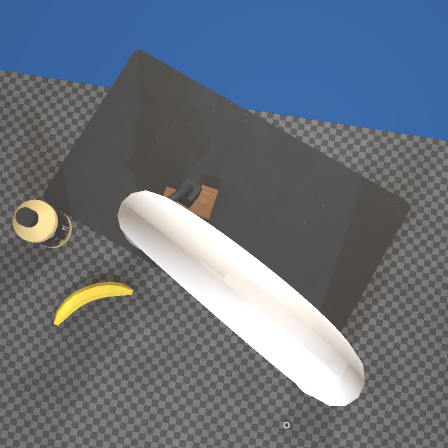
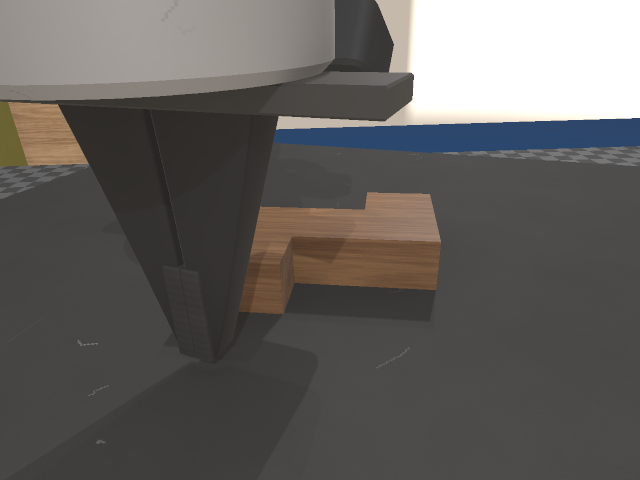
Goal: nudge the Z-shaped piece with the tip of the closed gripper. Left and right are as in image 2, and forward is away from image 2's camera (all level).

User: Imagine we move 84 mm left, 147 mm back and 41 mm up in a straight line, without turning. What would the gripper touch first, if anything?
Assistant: Nothing
